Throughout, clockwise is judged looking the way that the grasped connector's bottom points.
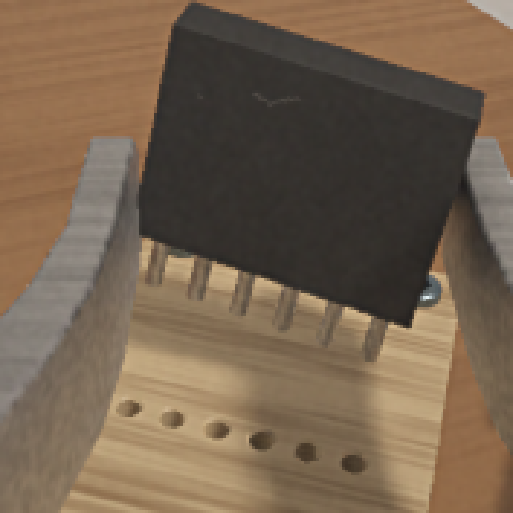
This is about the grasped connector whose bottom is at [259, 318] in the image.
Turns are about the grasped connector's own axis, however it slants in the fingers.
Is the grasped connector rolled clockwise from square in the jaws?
yes
